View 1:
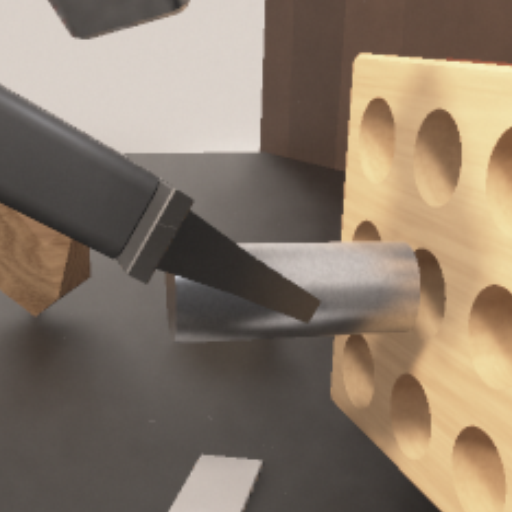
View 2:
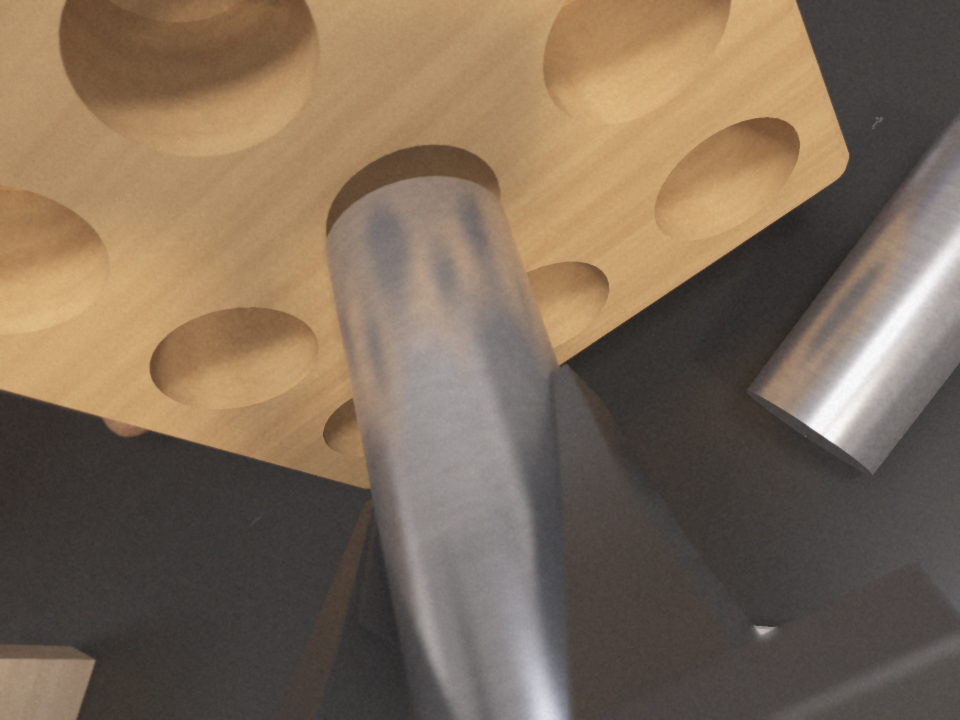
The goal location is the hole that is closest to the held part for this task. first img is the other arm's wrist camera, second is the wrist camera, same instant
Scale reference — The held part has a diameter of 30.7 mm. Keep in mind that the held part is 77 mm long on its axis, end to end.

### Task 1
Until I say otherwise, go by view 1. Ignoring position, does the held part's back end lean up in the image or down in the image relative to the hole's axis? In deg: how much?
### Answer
1° up
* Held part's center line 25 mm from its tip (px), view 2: x=452, y=369
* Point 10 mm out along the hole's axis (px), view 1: x=396, y=295

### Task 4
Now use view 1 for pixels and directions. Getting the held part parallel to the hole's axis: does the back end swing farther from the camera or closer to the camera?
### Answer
Closer

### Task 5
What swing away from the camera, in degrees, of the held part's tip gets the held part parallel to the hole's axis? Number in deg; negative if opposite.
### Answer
+6

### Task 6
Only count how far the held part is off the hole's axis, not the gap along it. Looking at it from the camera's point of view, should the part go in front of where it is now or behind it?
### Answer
behind

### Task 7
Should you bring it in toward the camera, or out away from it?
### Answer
Out away from it
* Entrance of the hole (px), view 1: x=422, y=294
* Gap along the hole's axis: 7.8 mm
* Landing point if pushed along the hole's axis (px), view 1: x=423, y=286
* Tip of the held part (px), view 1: x=403, y=287
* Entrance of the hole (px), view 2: x=415, y=218
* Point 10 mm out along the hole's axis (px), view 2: x=432, y=259
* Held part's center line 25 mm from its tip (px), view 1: x=332, y=289
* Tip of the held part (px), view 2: x=417, y=242
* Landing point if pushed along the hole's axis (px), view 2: x=405, y=211
